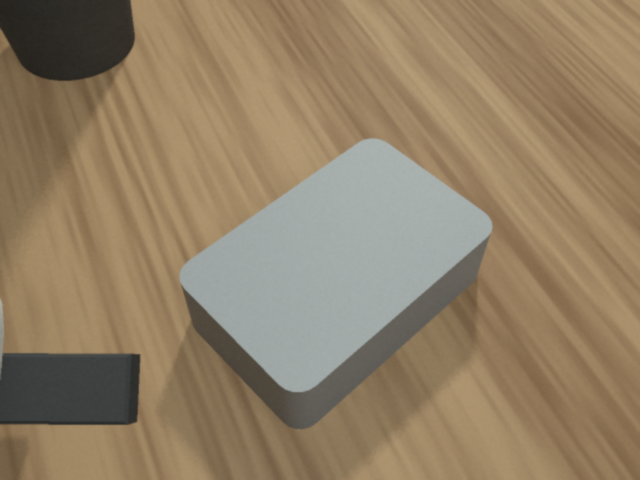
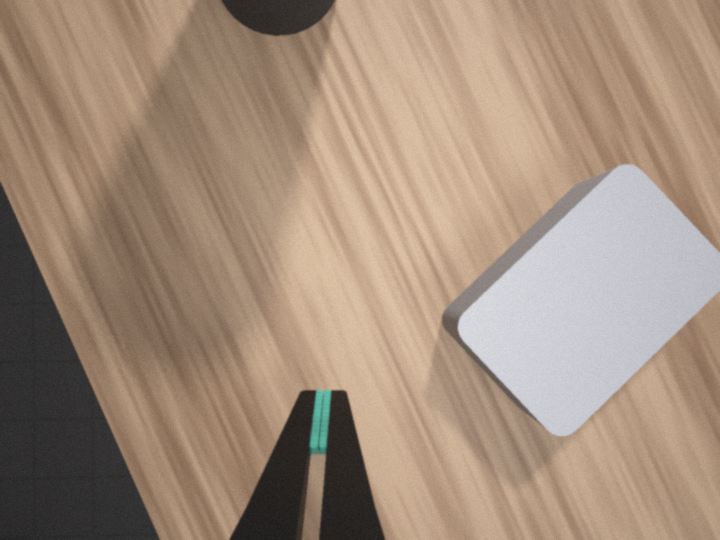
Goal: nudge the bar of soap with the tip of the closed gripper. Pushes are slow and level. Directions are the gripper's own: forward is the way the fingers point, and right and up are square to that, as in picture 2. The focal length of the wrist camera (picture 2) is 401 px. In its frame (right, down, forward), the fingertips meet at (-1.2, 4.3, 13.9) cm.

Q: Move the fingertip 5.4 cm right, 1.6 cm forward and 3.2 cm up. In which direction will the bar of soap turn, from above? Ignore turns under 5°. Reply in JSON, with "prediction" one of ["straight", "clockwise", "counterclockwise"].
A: {"prediction": "clockwise"}

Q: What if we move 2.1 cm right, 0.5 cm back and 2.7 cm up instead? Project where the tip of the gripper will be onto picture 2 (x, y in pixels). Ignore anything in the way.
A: (388, 338)

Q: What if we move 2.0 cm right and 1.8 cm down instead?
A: (381, 431)
